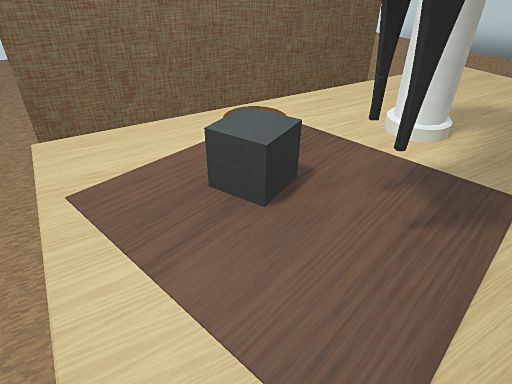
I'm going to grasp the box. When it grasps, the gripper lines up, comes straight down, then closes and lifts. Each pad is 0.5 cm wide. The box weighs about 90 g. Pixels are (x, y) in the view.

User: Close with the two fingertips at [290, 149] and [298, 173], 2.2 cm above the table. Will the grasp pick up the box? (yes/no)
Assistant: no
